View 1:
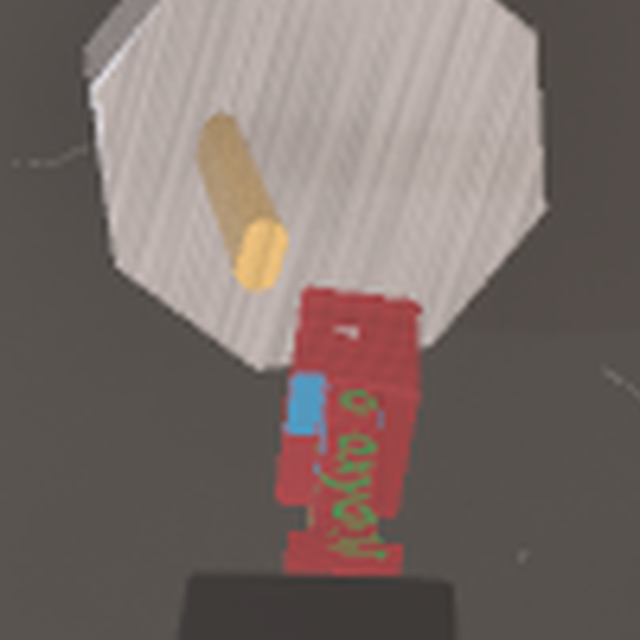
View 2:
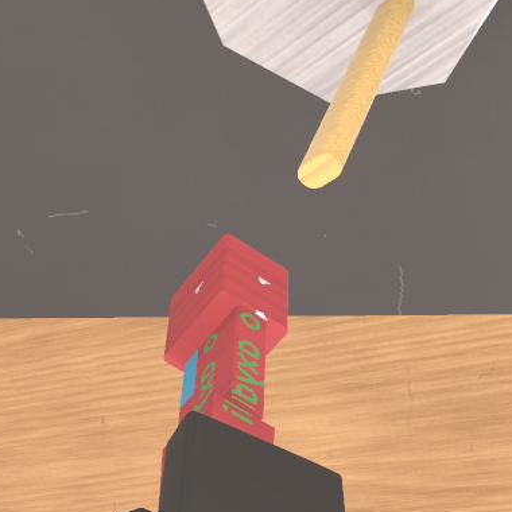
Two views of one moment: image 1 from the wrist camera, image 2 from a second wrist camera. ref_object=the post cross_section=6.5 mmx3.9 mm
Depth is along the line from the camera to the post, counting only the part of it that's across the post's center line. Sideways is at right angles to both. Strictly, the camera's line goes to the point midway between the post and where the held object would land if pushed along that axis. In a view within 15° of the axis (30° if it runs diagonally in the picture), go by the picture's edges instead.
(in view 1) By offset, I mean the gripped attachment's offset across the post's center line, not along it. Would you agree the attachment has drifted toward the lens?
No

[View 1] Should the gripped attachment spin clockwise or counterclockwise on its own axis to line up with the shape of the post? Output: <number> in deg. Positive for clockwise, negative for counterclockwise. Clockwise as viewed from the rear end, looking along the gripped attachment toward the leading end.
+10

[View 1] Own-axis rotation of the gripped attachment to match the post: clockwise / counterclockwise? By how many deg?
clockwise, 10°

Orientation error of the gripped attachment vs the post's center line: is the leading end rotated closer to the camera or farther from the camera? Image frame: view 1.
closer

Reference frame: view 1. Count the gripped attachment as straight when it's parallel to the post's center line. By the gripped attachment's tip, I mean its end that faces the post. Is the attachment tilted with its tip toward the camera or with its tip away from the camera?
It's tilted 10° with its tip toward the camera.

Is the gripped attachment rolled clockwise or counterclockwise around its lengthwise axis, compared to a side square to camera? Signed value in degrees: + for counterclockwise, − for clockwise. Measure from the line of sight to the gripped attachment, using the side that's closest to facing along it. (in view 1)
-5

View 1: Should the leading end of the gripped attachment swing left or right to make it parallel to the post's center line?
left

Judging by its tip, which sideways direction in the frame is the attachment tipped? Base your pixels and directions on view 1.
Right
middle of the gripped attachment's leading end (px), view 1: (351,355)
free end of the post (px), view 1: (261,255)
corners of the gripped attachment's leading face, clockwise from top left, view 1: (302,282), (422,298), (399,425), (284,410)
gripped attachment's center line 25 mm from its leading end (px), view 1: (338,566)
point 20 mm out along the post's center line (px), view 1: (290,328)
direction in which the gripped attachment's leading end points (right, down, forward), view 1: [0.05, -0.59, 0.81]
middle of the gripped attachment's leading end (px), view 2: (229,284)
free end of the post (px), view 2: (319,171)
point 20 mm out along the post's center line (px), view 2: (272,270)
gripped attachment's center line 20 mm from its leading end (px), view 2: (221,392)
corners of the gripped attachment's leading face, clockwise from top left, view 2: (226,230), (290,270), (231,336), (169,299)
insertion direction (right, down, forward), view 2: [0.32, -0.66, 0.68]
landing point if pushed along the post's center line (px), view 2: (294,153)
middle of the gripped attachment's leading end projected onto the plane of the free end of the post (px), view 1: (306,257)
